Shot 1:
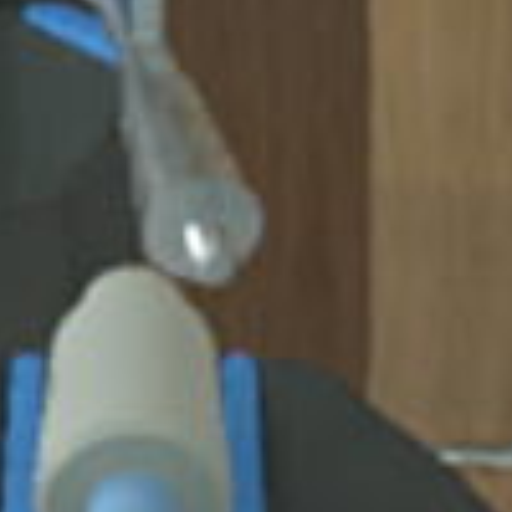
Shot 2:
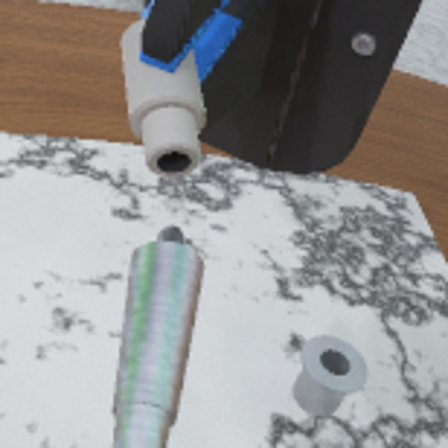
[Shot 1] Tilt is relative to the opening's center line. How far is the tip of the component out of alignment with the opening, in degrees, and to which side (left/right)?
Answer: 7 degrees, right

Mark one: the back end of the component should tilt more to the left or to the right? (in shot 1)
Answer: right

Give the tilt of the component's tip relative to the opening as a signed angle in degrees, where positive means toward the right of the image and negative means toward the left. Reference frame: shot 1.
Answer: +7°

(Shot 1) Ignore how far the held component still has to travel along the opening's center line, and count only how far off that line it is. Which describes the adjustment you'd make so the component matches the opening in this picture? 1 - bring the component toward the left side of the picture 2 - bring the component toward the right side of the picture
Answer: 1

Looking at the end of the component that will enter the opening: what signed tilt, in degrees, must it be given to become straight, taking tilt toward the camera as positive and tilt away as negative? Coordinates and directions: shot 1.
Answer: 13°

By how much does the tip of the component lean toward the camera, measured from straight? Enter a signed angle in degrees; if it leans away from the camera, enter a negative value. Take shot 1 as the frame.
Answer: -13°
